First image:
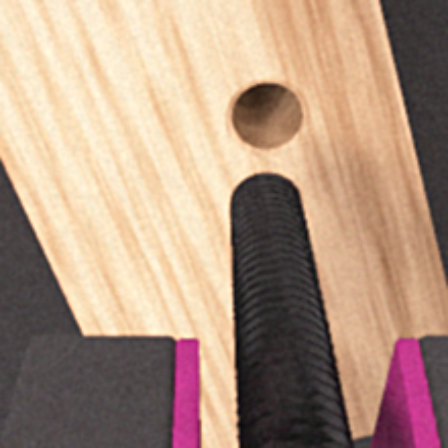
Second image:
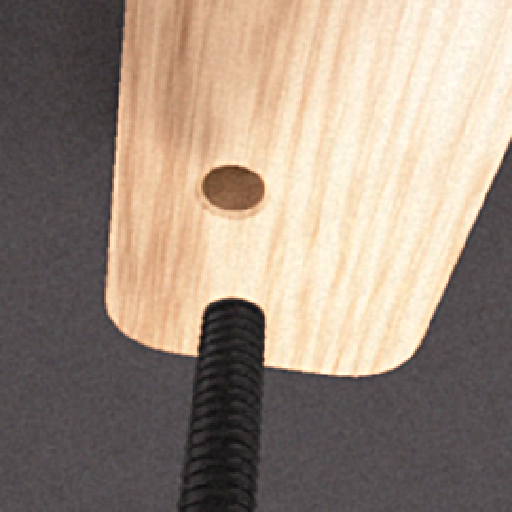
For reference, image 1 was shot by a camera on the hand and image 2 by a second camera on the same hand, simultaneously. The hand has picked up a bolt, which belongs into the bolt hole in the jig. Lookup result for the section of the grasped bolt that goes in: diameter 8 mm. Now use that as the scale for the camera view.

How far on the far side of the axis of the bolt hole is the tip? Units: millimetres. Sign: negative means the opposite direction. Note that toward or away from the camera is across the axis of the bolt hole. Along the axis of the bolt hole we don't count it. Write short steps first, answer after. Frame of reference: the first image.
The first image: tip at (265, 203), bolt hole at (267, 119)
The second image: tip at (234, 316), bolt hole at (232, 192)
Let g be the gap along the axis, d the offset away from the first image's camera, and s the offset to the right in the first image
s ≈ -1.6 mm
In the first image it looks 8.8 mm out along the axis: 0.36 g + 0.93 d + 0.02 s = 8.8
In the second image it looks 14.5 mm out along the axis: 0.7 g - 0.69 d - 0.15 s = 14.5
Solving: g = 21.5 mm, d = 1.2 mm
=> 1.2
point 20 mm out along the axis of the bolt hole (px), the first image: (278, 185)
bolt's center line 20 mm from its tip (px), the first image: (278, 307)
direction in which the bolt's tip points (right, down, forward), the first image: [0.00, -0.44, 0.90]
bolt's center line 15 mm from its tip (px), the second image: (223, 435)
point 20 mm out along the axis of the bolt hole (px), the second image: (219, 309)
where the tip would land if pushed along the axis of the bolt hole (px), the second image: (246, 190)
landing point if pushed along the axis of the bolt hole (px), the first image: (256, 129)
